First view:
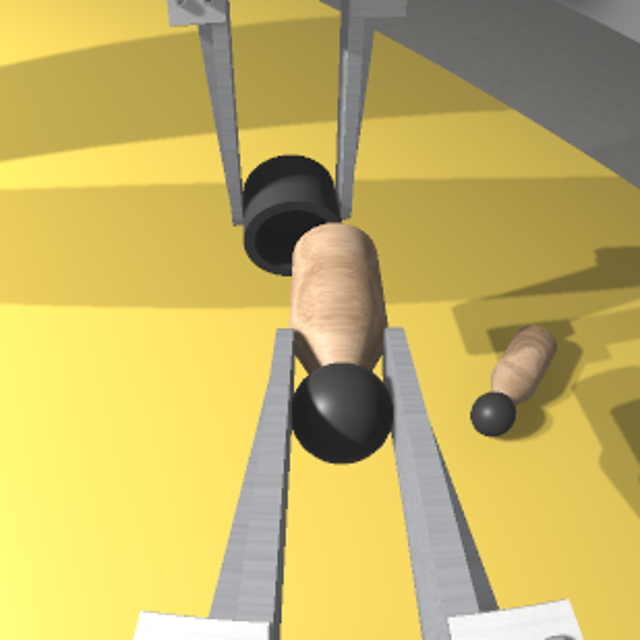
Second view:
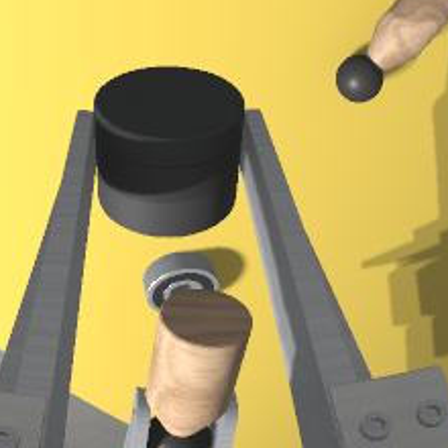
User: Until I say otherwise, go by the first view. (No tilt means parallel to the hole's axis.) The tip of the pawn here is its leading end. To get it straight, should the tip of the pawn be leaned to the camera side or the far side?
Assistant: Lean it 9.6° to the camera side.

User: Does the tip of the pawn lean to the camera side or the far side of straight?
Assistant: It leans to the far side, by 9.6°.

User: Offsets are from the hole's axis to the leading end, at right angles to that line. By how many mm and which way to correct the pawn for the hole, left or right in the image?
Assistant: 12.7 mm left

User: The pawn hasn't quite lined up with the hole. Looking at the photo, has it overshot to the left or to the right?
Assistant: It has overshot to the right.

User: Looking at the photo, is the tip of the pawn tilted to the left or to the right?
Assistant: To the right.

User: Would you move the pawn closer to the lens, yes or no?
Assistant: No

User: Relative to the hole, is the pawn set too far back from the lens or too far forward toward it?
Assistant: Too far forward toward the lens, 18.1 mm.
